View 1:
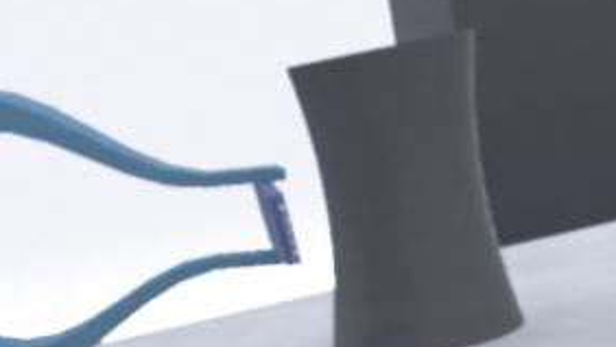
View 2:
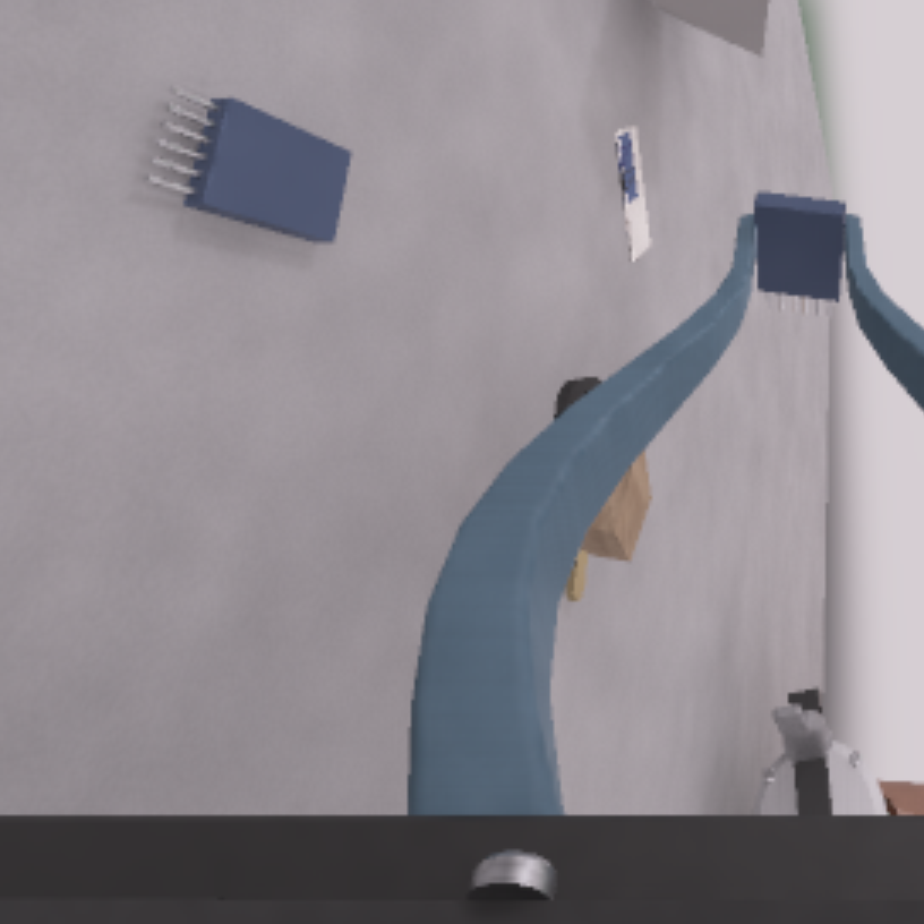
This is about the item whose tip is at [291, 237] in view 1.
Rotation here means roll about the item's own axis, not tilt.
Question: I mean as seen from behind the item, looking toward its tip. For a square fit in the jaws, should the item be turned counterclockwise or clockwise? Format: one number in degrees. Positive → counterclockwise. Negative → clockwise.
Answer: +10
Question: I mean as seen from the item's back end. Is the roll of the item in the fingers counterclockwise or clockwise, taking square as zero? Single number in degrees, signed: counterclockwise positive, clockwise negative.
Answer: -10
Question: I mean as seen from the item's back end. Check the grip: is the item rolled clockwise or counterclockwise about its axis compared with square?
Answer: clockwise
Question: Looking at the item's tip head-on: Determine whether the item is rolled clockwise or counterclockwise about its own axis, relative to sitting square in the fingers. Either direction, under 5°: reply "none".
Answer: counterclockwise
